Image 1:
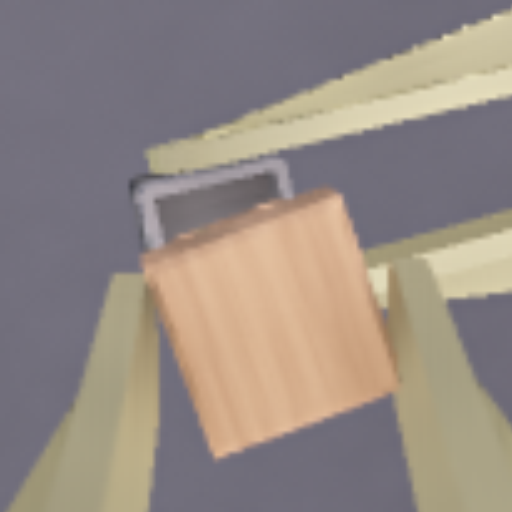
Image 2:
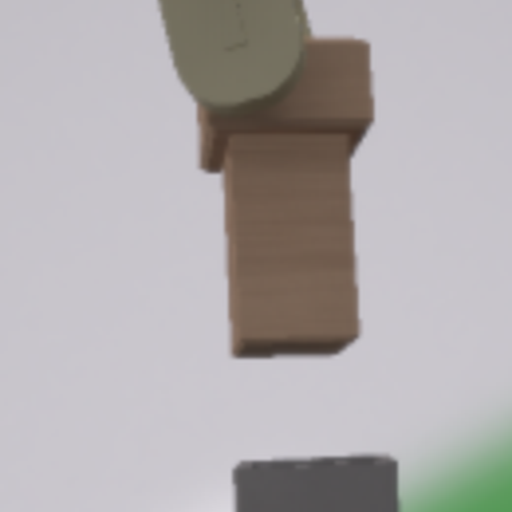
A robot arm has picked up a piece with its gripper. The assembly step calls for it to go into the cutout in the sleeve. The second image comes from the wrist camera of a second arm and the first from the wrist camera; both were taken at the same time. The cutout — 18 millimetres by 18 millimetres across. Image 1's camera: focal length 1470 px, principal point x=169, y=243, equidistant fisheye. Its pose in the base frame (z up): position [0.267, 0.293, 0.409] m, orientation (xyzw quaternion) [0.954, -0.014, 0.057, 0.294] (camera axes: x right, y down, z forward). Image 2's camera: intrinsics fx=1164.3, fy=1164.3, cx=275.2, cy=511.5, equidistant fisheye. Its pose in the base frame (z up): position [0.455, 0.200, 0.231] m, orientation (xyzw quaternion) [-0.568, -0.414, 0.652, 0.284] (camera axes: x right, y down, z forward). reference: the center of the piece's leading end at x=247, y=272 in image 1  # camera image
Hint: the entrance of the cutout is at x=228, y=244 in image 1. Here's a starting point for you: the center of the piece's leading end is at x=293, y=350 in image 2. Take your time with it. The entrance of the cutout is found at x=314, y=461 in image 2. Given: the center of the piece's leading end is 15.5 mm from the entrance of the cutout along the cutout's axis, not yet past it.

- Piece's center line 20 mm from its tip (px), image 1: x=260, y=296
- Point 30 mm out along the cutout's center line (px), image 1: x=263, y=271
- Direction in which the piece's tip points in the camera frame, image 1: [-0.03, -0.12, 0.99]
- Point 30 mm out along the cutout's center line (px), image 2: x=302, y=244
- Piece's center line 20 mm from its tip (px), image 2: x=285, y=209
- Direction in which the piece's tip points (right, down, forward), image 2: [0.05, 1.00, 0.01]
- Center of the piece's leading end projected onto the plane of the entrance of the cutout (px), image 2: x=299, y=462
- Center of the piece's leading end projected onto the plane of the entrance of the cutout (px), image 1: x=230, y=259
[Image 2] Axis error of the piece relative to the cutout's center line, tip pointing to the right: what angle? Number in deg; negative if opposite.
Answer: 0
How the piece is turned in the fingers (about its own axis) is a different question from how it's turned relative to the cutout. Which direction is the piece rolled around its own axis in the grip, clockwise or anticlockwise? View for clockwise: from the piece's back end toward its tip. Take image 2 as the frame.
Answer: Anticlockwise
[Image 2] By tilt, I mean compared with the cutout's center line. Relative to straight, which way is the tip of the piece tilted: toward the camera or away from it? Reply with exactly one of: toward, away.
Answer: toward
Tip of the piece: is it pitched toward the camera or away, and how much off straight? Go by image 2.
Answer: Toward, 5°
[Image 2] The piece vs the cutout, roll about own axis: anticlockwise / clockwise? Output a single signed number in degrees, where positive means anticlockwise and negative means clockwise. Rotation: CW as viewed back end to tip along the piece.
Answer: 8
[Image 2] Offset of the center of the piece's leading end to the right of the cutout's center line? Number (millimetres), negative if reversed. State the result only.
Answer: -2
